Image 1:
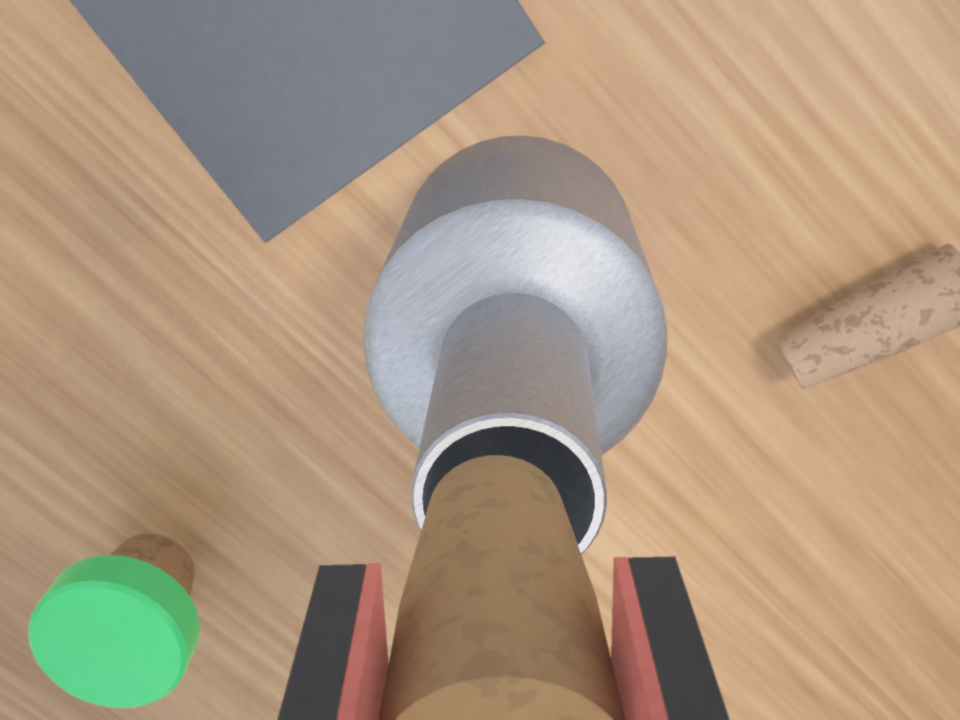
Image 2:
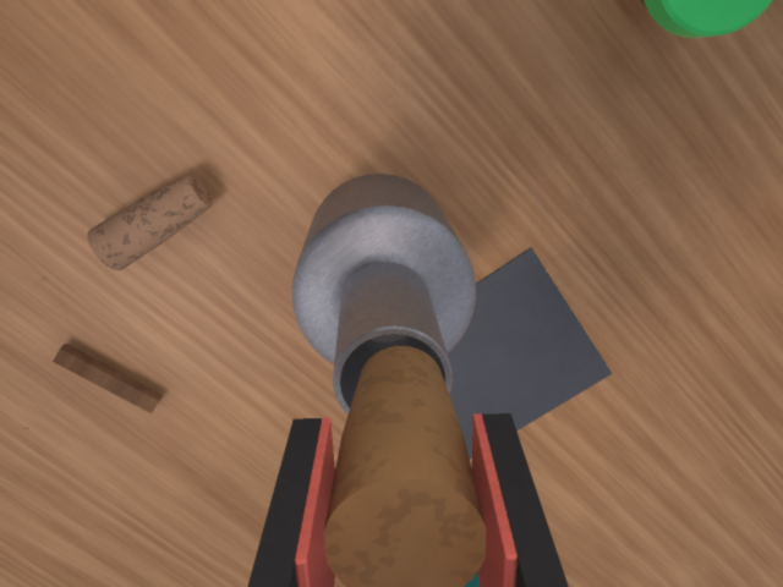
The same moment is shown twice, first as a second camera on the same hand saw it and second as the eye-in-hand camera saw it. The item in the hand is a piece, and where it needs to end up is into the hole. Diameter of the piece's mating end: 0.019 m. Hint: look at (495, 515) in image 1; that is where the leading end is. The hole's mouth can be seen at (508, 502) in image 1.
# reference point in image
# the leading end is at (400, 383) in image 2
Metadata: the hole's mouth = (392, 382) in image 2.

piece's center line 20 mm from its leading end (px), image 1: (498, 628)
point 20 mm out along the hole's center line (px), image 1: (504, 616)
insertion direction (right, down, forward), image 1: [0.05, -0.40, 0.92]
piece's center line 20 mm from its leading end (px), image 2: (402, 451)
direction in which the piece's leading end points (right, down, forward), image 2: [0.00, -0.37, 0.93]
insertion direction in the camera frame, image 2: [-0.05, -0.35, 0.94]
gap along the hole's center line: 1.6 mm
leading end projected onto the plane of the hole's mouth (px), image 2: (400, 378)
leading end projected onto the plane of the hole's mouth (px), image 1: (496, 507)

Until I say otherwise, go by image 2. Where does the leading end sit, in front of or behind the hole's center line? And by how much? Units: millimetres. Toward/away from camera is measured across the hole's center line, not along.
0.6 mm in front

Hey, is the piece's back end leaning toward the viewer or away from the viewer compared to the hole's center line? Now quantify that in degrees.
1 deg away

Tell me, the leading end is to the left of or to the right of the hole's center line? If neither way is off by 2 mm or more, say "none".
none

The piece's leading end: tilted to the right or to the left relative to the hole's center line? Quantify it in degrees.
3 deg right
